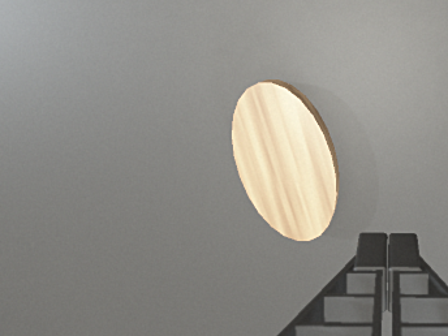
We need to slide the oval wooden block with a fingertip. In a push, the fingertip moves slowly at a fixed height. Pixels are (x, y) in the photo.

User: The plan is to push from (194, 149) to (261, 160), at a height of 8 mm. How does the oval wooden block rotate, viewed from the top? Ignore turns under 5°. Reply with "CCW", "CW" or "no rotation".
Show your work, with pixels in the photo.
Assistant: In the photo, it goes mostly right.
The center of mass is at (288, 161).
The push's line passes through the center of mass.
Pushing right, through the center of mass, slides it with almost no turn.
Answer: no rotation
